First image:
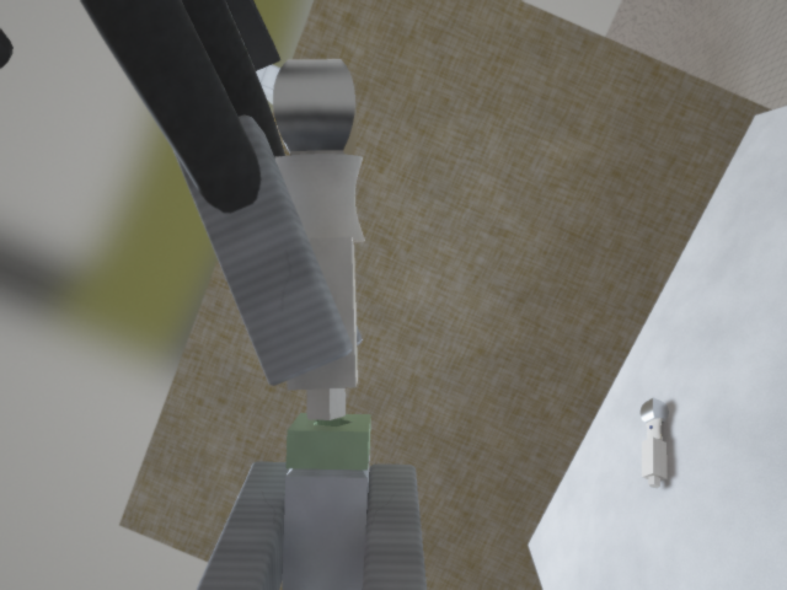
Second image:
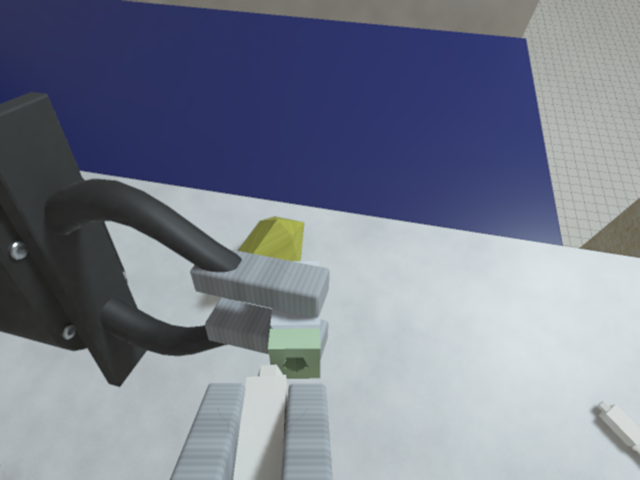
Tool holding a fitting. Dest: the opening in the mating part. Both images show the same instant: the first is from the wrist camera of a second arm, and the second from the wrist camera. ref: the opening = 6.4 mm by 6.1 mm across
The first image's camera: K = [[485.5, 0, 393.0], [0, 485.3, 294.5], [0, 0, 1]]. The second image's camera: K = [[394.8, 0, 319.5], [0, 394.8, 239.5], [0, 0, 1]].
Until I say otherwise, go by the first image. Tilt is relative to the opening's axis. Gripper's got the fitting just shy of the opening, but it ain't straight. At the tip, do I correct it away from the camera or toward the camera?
Away
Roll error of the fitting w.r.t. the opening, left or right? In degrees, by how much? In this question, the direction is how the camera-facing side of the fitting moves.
right, 1.2 deg
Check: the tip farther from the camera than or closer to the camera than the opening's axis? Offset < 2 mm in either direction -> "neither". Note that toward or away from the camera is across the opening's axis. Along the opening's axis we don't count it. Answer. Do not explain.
closer
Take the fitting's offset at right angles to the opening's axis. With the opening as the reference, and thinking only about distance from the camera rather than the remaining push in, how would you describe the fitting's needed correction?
Further from the camera
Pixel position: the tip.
(325, 416)
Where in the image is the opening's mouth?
(332, 421)
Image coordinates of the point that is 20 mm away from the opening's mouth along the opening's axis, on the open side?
(335, 303)
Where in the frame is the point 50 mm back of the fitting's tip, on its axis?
(317, 105)
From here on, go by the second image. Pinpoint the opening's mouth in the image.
(295, 364)
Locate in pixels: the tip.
(269, 371)
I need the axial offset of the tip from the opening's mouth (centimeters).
0.22 cm
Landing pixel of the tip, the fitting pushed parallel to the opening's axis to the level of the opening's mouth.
(270, 363)
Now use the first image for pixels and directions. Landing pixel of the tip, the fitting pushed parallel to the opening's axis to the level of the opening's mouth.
(324, 430)
